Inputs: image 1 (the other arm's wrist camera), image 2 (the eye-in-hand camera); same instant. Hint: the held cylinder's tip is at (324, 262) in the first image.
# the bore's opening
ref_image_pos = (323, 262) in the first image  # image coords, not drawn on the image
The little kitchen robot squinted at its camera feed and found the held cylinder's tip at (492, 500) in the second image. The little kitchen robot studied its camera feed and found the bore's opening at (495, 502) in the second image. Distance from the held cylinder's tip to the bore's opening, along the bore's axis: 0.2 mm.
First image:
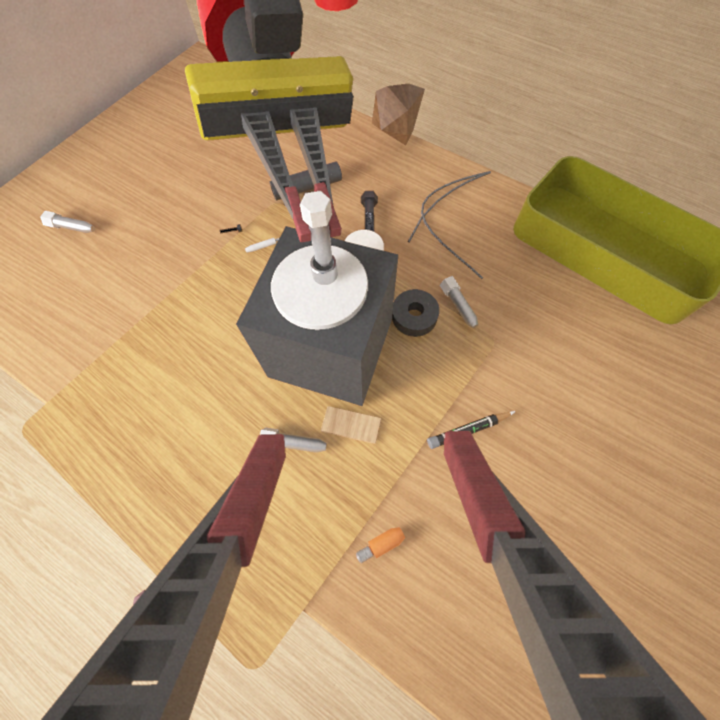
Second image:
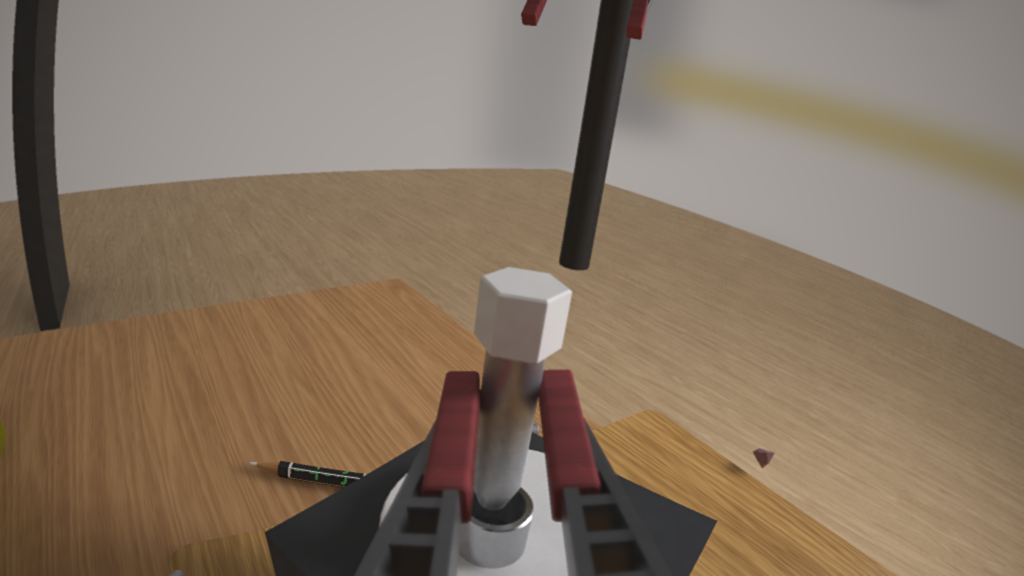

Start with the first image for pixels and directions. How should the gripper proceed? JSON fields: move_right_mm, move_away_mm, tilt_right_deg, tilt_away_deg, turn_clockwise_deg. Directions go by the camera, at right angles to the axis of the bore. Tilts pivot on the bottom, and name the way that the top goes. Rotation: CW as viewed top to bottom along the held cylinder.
{"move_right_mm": -1.0, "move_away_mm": 0.4, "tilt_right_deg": 0, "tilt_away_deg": 0, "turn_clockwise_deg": 0}
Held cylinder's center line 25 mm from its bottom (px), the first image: (321, 240)
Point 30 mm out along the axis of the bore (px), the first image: (319, 235)
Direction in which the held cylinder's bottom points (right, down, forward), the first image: [0.01, 0.40, 0.92]
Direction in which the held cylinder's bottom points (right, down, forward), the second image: [-0.13, 0.93, 0.35]
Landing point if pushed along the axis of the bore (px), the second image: (492, 501)
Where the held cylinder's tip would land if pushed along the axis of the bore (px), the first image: (324, 262)
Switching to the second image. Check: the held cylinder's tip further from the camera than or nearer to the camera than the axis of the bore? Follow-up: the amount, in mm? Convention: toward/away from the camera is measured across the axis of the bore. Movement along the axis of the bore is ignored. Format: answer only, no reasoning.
0.5 mm further
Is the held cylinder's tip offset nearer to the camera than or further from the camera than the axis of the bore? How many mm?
0.5 mm further
